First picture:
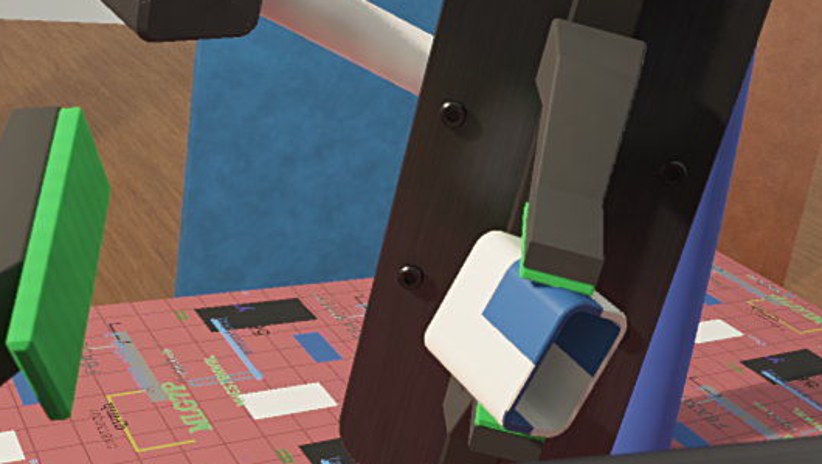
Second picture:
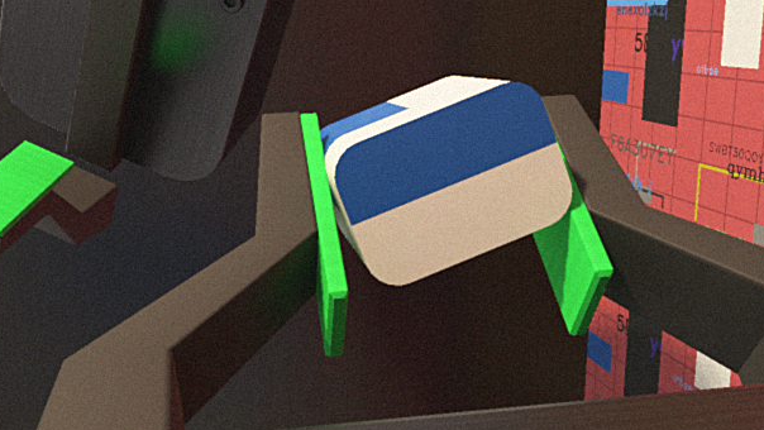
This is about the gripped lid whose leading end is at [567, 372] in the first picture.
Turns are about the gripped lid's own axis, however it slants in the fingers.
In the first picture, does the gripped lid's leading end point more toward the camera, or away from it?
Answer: Toward
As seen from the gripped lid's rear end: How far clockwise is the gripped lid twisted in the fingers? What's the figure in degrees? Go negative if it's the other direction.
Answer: -18
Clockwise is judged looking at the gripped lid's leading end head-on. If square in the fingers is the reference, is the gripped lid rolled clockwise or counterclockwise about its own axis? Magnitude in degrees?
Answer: 18 degrees clockwise
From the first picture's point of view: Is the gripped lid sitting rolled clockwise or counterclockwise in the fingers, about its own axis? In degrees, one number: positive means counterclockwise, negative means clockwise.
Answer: -18
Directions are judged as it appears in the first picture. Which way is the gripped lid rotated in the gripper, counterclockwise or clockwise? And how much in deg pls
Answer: 18 degrees clockwise
